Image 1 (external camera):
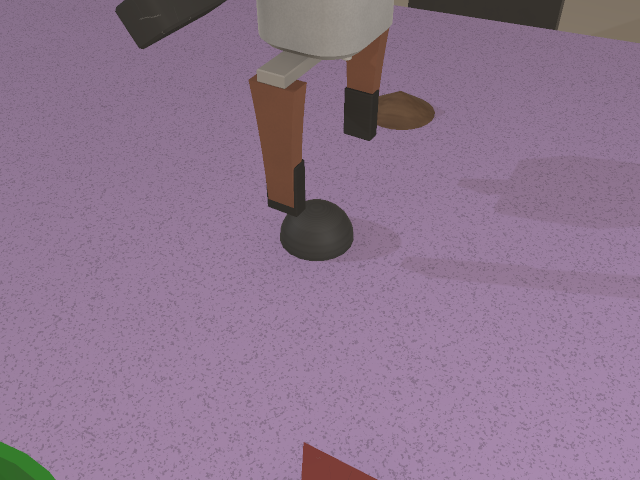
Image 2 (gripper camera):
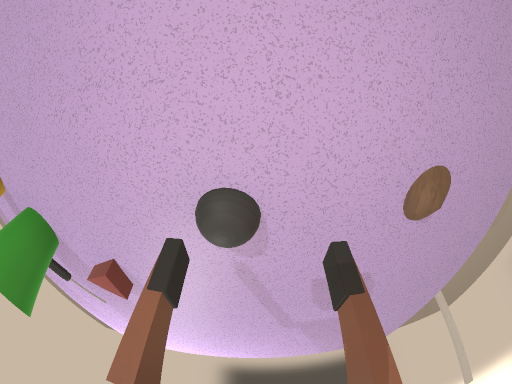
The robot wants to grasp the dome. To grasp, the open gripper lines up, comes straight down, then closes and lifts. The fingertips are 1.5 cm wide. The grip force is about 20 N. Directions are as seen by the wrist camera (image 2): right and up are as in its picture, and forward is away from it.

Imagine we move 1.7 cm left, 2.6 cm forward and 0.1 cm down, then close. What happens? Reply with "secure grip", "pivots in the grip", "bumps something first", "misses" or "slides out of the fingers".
slides out of the fingers

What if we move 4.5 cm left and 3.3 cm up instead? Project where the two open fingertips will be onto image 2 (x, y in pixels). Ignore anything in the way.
(113, 184) and (234, 186)

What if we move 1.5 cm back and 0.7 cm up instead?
(175, 243) and (337, 246)

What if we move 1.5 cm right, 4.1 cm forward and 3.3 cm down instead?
(228, 278) and (323, 277)

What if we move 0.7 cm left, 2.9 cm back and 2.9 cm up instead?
(141, 191) and (337, 195)

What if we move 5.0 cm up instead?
(185, 149) and (327, 152)
